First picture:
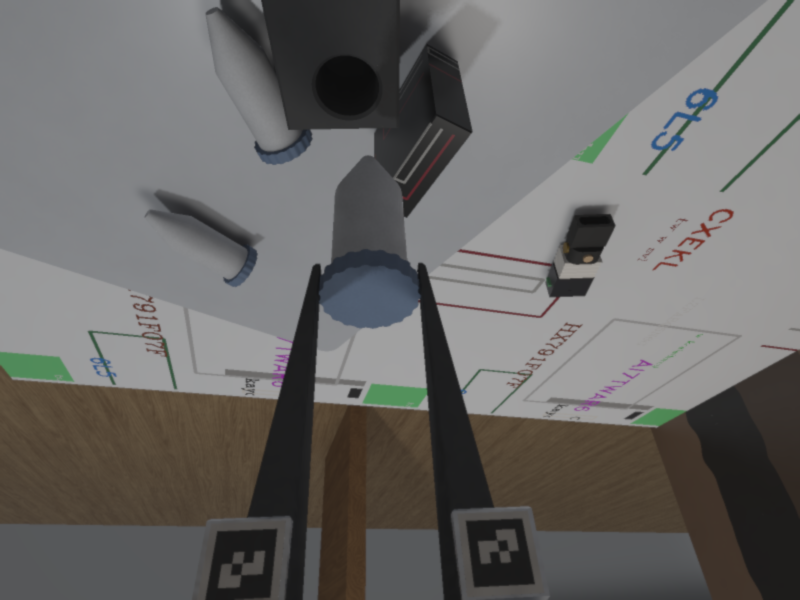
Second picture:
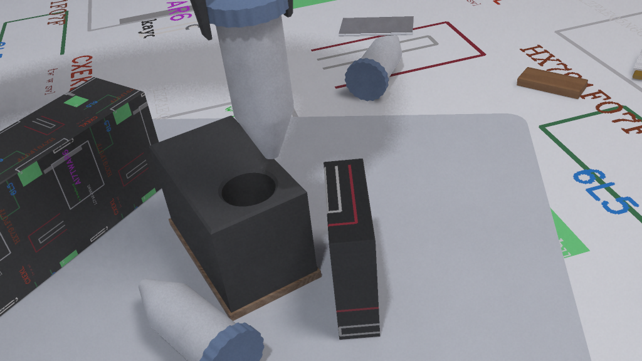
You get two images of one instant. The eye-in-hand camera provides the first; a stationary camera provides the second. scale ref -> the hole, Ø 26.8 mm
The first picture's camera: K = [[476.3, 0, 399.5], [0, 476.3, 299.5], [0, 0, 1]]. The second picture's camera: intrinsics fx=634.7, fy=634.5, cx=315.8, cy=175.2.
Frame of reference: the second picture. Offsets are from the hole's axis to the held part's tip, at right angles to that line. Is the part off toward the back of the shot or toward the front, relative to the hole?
Toward the front
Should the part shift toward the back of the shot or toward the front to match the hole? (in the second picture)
Toward the back
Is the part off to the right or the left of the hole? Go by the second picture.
It's off to the right.
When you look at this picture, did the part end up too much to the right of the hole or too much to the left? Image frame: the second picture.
right
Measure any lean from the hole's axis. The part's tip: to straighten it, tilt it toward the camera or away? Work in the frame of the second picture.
Away, by 2.5°.
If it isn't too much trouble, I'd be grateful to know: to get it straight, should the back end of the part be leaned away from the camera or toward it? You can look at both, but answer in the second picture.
Toward
